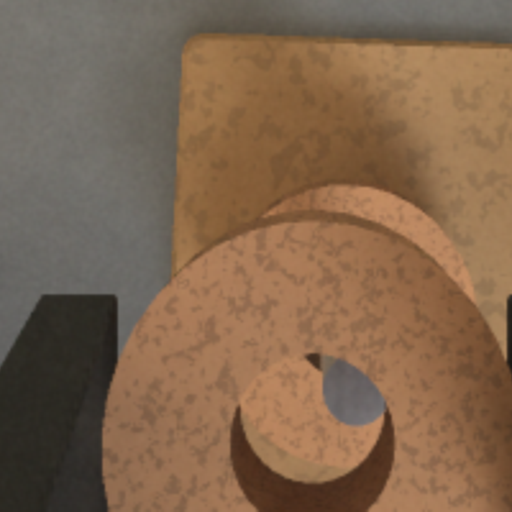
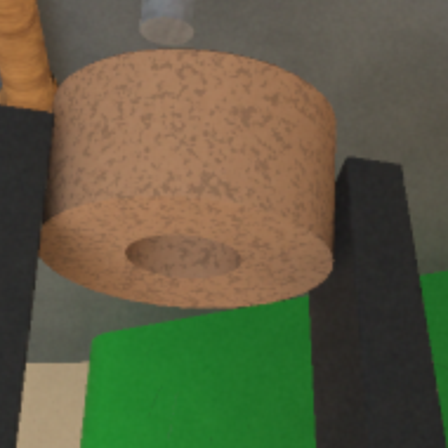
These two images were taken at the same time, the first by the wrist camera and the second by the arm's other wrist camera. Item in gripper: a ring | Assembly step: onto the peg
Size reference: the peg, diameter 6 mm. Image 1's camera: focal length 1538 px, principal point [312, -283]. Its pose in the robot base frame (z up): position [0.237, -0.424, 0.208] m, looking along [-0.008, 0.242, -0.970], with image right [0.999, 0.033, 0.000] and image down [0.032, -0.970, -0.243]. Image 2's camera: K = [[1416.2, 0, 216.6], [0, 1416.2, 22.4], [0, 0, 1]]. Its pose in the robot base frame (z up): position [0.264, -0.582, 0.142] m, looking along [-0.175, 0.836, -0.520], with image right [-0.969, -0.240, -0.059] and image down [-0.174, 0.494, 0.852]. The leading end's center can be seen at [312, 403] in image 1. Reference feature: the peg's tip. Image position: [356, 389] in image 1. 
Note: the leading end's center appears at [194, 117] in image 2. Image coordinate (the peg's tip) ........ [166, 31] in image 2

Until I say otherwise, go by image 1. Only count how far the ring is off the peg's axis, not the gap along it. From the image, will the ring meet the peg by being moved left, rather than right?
No
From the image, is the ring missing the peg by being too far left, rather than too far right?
Yes
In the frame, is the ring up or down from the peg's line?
It's up from the line in the frame.
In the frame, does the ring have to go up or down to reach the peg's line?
It has to go down in the frame.
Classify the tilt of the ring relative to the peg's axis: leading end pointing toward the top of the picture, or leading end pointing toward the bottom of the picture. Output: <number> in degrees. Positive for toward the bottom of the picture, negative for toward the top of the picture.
1
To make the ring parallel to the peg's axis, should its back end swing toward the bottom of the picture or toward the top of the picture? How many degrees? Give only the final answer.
down, 1°
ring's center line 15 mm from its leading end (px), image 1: [312, 439]
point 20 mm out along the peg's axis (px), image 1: [363, 437]
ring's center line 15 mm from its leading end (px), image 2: [184, 246]
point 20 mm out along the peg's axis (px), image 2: [152, 195]
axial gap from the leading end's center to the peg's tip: 9.8 mm
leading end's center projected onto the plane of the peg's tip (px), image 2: [200, 39]
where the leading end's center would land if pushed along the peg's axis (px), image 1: [312, 382]
